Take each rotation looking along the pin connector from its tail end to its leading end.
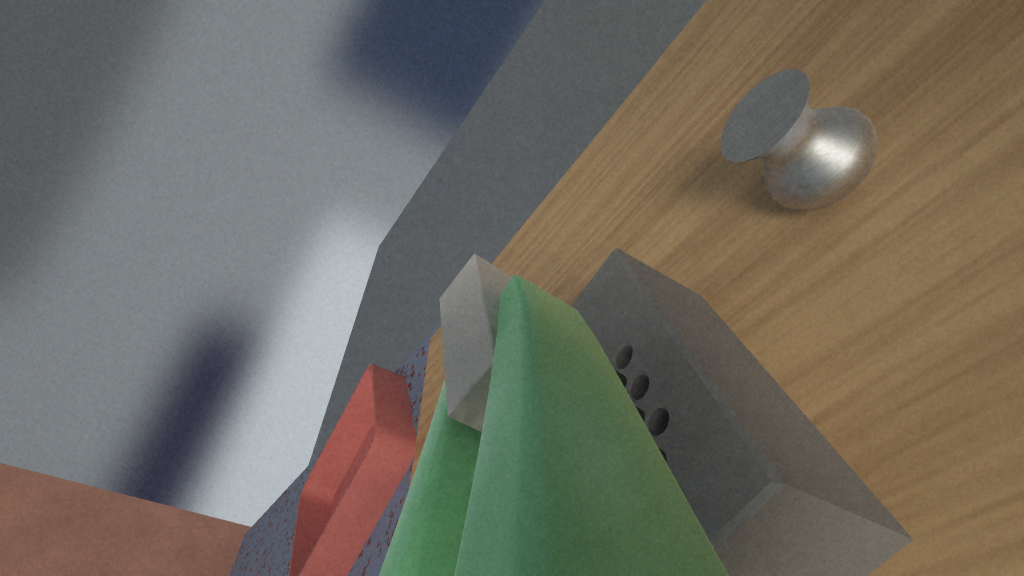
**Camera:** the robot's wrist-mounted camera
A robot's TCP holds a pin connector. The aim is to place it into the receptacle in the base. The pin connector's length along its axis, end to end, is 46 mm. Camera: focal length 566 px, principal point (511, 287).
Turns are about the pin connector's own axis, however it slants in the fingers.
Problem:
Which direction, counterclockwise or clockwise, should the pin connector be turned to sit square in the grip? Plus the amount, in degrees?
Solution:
0°
